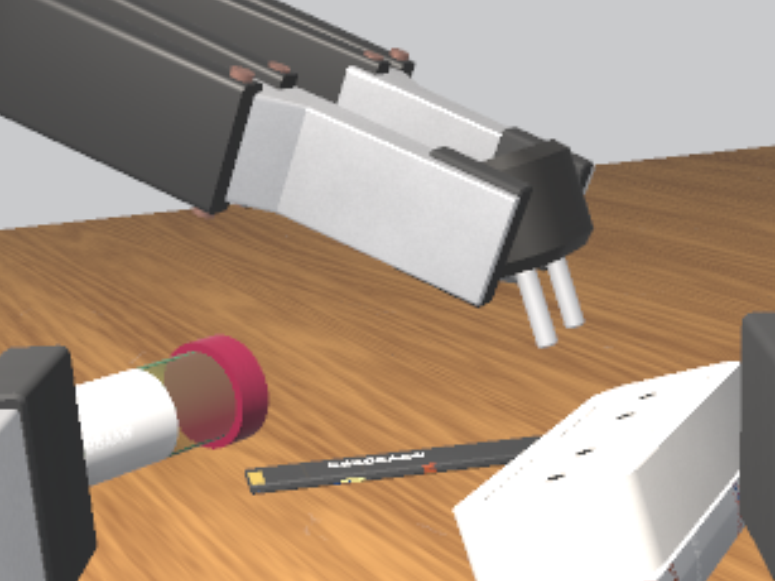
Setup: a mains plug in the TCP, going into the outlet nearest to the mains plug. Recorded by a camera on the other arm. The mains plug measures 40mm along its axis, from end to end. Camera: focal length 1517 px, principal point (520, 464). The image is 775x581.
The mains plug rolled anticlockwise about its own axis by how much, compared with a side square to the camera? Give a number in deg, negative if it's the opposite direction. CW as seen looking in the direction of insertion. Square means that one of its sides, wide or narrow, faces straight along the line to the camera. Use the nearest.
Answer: -21
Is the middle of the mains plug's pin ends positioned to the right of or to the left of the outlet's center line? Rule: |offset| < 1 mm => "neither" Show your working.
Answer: Leading end at (562, 335), outlet at (570, 464)
Gap along the axis ≈ 29.9 mm
Pushed straight in, it lands at (602, 466)
Its miss has a component of 29.7 px to the right
Scale that way ≈ 4.49 px/mm
Offset = 29.7 / 4.49 = 6.6 mm
Answer: right
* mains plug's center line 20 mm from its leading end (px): (534, 246)
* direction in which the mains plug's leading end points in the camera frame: [0.30, 0.93, 0.20]
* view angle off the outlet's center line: 78°
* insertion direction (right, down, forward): [0.30, 0.93, 0.20]
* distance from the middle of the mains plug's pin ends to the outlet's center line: 13.3 mm
